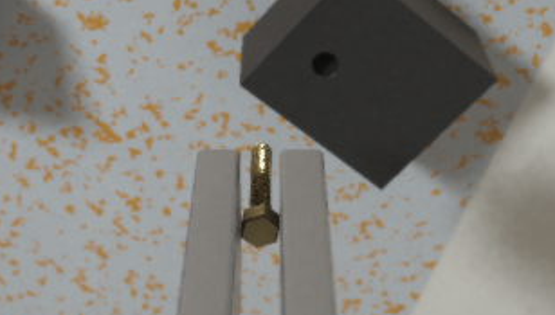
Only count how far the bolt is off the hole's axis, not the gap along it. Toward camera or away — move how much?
2.9 mm toward the camera.
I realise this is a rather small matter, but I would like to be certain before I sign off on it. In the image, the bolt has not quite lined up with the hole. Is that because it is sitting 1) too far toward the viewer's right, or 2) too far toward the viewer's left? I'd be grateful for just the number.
2
